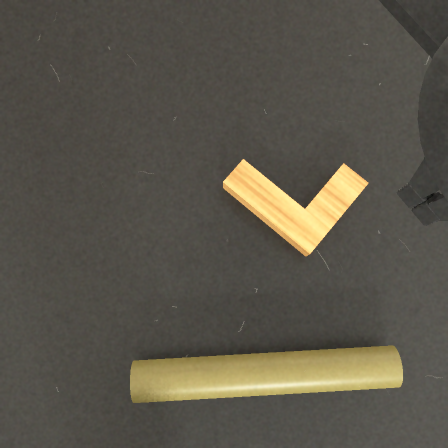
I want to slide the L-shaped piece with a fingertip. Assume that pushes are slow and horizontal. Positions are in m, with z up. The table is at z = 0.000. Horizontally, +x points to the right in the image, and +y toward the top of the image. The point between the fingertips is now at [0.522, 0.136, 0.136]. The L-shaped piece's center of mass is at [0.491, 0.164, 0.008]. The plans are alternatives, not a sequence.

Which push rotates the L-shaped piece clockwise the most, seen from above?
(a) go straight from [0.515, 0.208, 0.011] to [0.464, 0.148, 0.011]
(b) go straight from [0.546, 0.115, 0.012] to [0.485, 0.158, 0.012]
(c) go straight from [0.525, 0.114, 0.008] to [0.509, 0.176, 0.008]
(b)
